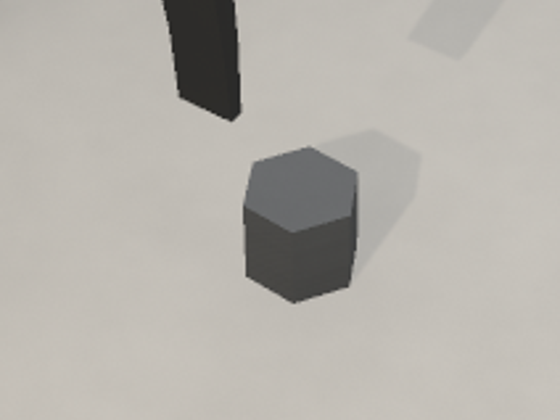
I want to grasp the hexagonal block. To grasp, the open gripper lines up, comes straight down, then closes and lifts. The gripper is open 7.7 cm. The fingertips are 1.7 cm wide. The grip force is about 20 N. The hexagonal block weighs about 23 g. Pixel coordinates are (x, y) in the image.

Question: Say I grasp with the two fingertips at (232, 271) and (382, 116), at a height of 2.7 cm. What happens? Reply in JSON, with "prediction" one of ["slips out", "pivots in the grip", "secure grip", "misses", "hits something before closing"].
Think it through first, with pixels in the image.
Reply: Way in: clear.
The fingers overlap it by 0.3 cm from their tips.
Width at the pads: 3.1 cm
Once gripped, the pads press on it head-on.
Weight: about 23 g
Center of mass: (301, 224), 0.1 cm horizontally from the middle of where it's gripped
The pads can hold that.
Answer: {"prediction": "secure grip"}
